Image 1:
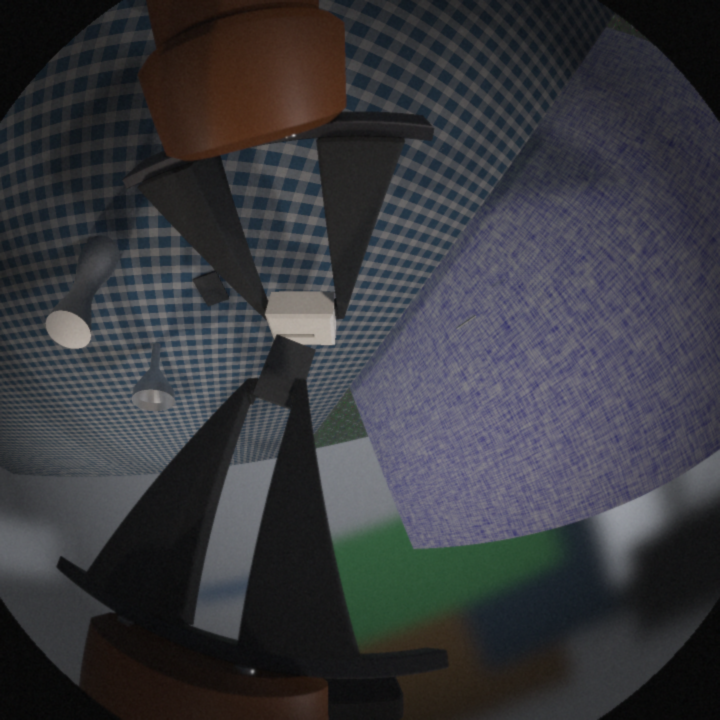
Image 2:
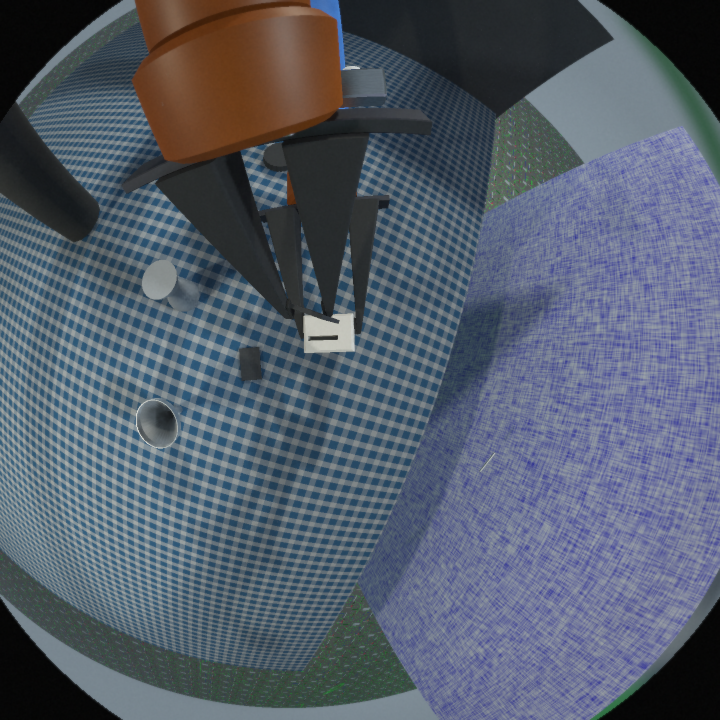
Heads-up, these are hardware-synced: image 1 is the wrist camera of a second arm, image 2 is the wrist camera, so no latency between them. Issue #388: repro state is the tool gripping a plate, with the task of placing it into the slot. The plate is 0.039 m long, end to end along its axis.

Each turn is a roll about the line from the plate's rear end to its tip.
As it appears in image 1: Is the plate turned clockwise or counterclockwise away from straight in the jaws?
clockwise
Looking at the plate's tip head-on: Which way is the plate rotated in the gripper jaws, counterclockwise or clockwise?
counterclockwise
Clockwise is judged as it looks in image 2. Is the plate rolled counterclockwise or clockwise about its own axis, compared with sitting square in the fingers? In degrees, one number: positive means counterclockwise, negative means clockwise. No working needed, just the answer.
-23
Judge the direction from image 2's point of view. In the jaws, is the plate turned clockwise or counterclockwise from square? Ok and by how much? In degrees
23° clockwise
